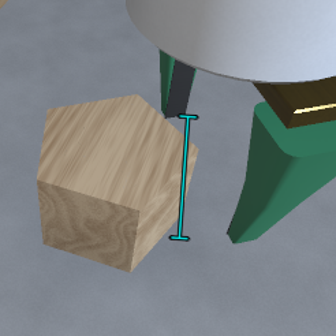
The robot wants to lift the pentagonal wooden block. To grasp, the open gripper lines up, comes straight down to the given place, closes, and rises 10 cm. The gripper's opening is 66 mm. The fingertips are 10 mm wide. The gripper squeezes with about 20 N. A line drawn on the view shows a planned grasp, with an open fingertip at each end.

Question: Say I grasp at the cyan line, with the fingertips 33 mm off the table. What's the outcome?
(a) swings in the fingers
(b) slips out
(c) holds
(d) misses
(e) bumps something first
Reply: b
